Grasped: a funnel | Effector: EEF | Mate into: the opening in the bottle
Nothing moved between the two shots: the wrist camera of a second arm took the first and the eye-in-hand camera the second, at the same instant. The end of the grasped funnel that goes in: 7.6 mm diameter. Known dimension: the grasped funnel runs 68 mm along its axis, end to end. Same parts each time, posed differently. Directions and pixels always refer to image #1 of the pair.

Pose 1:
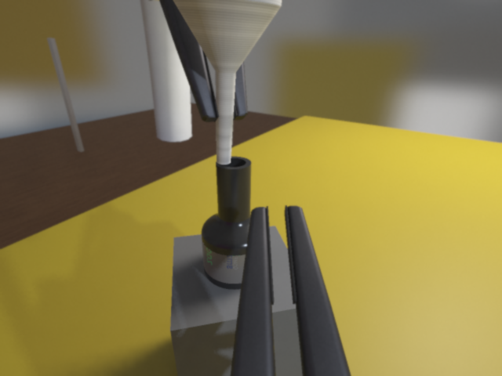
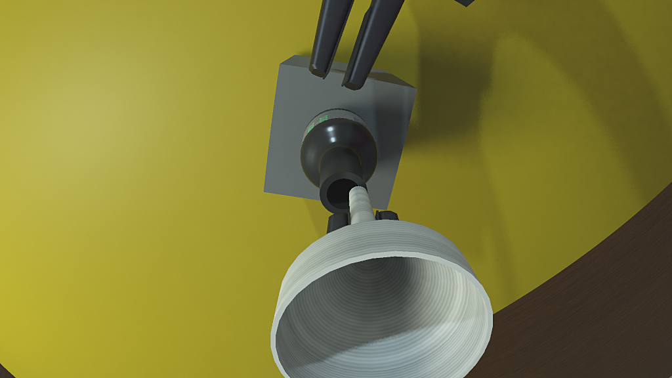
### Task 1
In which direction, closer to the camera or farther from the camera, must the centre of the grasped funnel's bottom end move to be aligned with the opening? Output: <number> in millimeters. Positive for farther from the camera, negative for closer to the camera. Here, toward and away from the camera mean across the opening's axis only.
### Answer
1.7
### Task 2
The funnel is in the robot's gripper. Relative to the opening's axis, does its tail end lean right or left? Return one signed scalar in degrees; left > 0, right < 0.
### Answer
-3
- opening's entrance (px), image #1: (233, 162)

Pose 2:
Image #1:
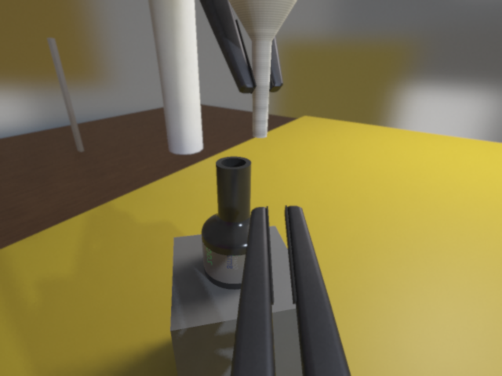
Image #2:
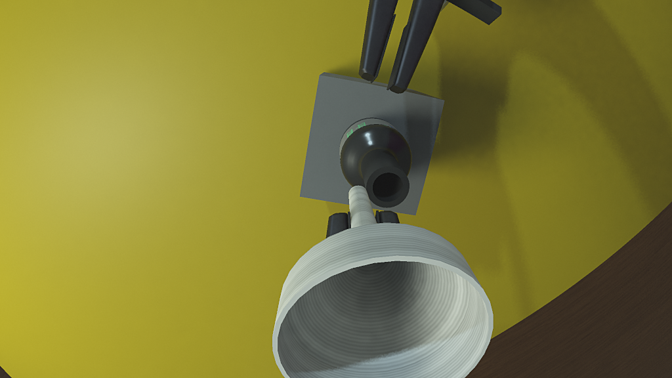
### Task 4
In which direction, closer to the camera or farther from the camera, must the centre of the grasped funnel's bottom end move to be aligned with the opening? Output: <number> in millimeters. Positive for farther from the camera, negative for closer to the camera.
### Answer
-2.8
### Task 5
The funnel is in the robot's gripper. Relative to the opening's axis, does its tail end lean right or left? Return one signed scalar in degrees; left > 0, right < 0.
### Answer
1
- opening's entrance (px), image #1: (233, 162)

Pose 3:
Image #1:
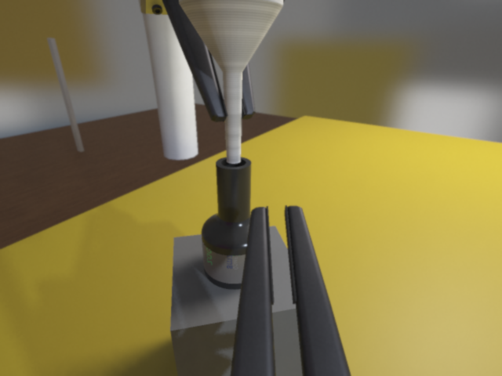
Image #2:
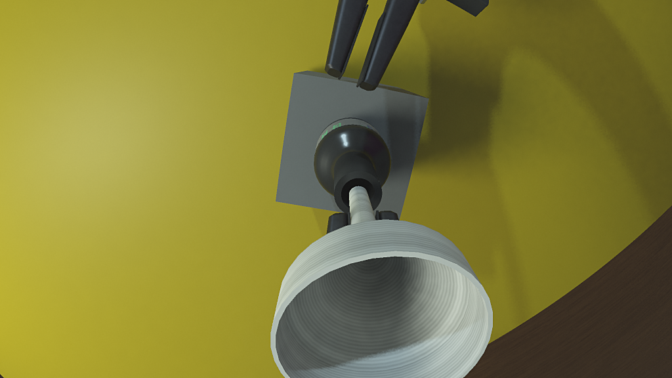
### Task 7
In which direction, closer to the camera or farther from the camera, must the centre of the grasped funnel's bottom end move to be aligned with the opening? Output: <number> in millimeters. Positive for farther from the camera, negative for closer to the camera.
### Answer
0.0
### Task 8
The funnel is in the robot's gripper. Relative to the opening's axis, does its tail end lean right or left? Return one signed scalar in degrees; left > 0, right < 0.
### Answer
0
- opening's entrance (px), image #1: (233, 162)

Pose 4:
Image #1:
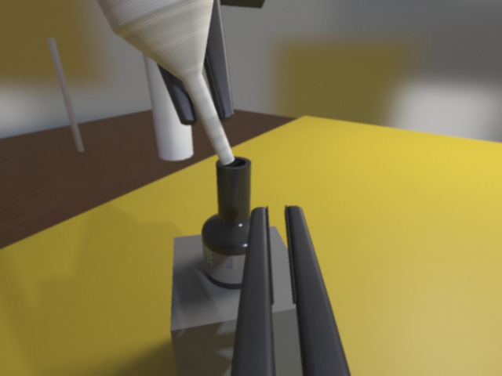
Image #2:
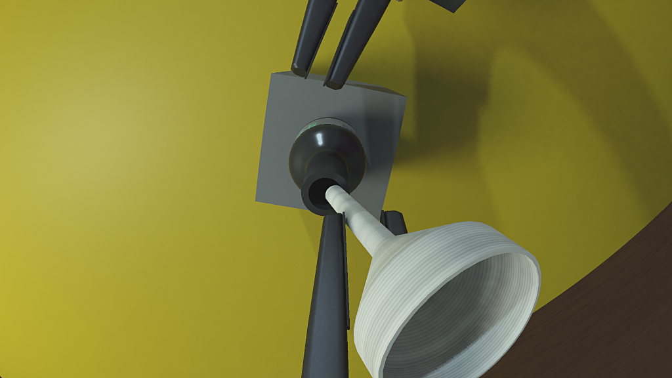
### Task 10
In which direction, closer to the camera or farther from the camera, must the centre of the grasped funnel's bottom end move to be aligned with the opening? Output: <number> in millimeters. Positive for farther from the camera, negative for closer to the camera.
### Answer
1.3
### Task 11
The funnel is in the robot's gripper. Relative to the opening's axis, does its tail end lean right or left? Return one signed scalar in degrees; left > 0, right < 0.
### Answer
20
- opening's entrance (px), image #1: (233, 162)
